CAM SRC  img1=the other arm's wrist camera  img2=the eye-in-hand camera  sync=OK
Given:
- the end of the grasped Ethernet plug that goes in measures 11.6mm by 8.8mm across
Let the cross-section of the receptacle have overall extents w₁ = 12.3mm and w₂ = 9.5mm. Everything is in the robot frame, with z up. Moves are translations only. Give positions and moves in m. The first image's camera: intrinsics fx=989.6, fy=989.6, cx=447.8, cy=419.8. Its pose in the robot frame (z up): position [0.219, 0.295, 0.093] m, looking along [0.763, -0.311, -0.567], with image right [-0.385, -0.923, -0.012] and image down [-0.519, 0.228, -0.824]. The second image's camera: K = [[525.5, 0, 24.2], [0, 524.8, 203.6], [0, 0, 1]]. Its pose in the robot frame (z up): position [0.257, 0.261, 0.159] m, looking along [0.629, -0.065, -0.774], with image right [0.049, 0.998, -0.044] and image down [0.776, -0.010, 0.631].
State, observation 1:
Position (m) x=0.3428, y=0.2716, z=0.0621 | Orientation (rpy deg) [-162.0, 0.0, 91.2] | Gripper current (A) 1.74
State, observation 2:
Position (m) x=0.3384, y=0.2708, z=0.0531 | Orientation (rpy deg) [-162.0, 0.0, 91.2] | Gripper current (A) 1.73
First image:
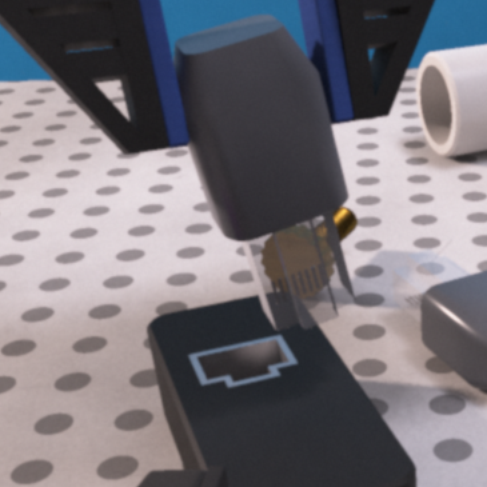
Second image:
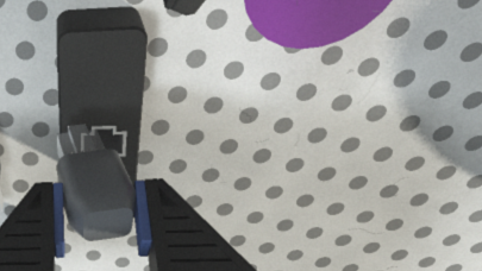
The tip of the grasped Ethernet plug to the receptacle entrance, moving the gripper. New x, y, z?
x=0.3471, y=0.2797, z=0.0421
